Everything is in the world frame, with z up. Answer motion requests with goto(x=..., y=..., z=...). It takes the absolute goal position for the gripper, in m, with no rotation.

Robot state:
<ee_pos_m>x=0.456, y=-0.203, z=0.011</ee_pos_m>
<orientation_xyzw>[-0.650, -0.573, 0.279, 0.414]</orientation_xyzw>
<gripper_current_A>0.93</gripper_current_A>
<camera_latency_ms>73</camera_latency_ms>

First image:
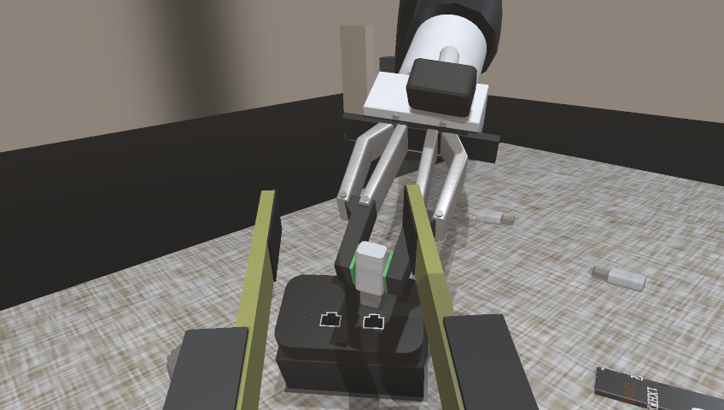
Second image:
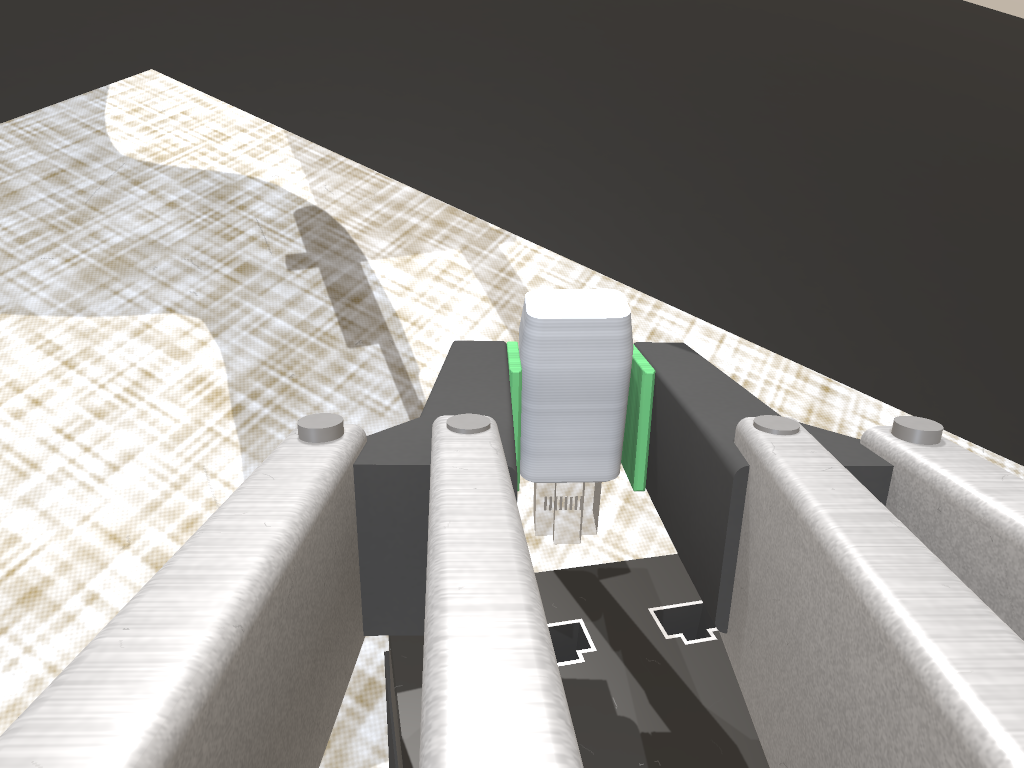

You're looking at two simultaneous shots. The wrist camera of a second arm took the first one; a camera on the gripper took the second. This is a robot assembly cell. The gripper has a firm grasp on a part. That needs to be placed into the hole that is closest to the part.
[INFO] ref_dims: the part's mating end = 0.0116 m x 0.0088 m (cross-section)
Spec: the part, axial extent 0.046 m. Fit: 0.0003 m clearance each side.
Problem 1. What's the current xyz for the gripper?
x=0.456, y=-0.203, z=0.011
